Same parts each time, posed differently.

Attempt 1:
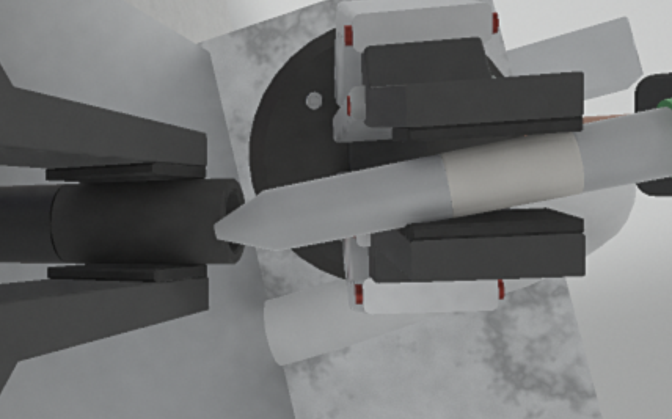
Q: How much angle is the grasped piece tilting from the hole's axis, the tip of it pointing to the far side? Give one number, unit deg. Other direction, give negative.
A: -8
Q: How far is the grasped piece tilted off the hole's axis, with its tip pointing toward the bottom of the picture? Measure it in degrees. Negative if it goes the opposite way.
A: 11
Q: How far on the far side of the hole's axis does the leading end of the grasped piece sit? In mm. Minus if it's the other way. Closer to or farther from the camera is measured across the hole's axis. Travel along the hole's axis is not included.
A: -14.8
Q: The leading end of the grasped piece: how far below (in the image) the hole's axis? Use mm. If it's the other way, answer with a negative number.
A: 1.7
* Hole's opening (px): (235, 221)
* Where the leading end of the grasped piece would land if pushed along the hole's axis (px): (209, 231)
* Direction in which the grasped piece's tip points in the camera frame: [-0.95, 0.19, 0.25]
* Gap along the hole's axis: 1.1 mm

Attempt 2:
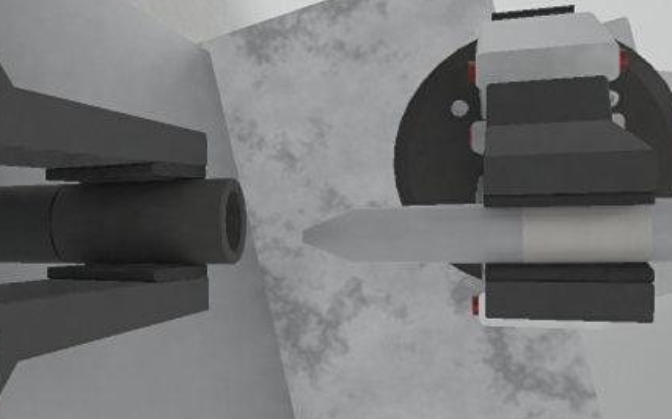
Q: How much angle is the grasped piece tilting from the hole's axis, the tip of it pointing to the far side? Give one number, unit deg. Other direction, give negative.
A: -2
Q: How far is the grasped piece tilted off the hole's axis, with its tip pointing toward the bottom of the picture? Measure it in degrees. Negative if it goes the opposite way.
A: 1
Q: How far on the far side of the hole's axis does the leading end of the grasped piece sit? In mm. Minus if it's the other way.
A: 5.7
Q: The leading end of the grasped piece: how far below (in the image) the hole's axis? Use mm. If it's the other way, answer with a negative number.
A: 2.9
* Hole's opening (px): (235, 221)
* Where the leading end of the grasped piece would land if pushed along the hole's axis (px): (244, 236)
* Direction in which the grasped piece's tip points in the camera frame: [-0.93, 0.02, 0.36]
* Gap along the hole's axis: 11.0 mm

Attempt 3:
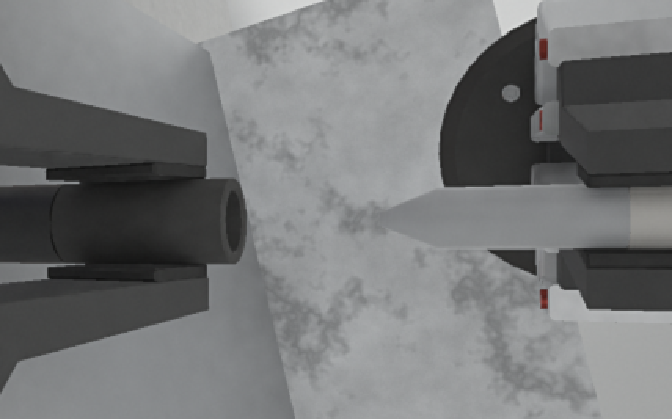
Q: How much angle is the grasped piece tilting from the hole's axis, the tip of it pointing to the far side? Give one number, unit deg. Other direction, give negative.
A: 0
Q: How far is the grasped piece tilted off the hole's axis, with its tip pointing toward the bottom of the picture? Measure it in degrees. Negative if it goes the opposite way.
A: 0
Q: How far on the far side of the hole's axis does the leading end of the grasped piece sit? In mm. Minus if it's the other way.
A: 0.0
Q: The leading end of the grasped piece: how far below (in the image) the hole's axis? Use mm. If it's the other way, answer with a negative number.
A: 0.0
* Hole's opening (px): (235, 221)
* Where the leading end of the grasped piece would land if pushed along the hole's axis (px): (235, 221)
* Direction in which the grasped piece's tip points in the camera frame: [-0.92, 0.01, 0.39]
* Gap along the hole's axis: 25.3 mm

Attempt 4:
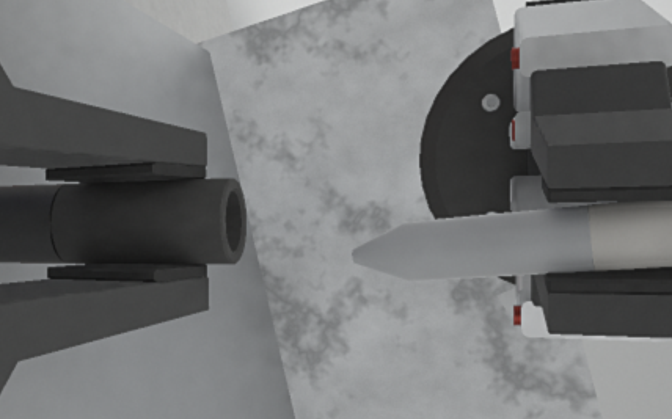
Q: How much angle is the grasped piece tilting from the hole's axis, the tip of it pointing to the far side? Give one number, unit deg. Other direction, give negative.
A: 6
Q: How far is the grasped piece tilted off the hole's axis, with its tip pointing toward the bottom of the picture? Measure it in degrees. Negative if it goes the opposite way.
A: 5
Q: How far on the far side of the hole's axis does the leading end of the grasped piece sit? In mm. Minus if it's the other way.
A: 1.0
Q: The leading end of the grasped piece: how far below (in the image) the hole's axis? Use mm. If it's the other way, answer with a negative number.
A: 6.3
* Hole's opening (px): (235, 221)
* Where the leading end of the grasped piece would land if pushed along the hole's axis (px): (237, 255)
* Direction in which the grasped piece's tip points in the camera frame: [-0.87, 0.09, 0.48]
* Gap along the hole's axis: 20.7 mm

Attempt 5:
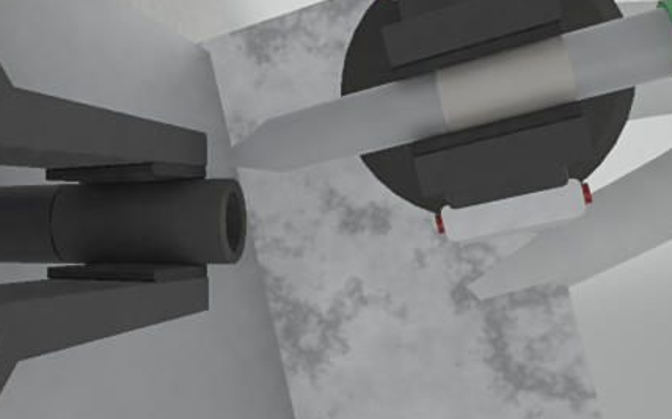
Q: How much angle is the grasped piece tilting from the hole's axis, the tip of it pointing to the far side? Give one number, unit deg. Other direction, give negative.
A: 0
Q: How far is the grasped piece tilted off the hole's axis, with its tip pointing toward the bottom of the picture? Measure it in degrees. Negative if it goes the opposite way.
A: 12
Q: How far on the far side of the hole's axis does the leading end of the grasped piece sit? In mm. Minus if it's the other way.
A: -5.2
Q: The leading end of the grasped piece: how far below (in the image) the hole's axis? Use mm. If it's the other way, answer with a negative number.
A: -11.1
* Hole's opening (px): (235, 221)
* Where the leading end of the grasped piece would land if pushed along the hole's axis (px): (225, 158)
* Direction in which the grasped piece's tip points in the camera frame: [-0.89, 0.22, 0.39]
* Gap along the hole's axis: 0.4 mm

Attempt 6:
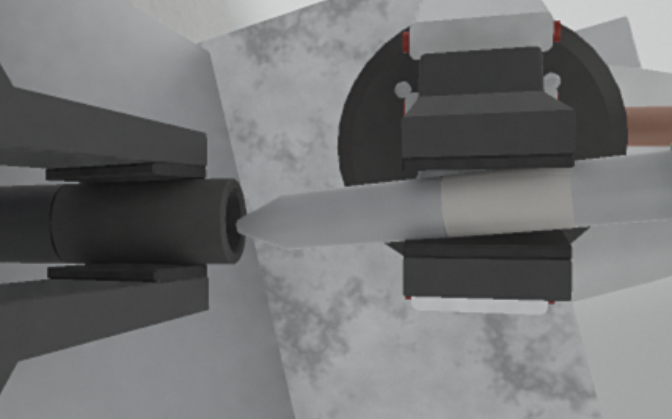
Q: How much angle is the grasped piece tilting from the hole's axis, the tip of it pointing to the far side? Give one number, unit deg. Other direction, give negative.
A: 6
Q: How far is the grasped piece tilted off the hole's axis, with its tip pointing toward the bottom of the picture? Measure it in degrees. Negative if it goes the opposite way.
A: 5
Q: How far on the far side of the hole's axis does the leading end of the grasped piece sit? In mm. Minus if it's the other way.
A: 1.3
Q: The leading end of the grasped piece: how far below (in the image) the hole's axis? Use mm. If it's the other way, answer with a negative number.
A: 1.0
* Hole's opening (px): (235, 221)
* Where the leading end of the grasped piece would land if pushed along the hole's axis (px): (237, 226)
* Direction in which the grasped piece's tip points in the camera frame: [-0.87, 0.09, 0.48]
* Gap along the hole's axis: 0.3 mm
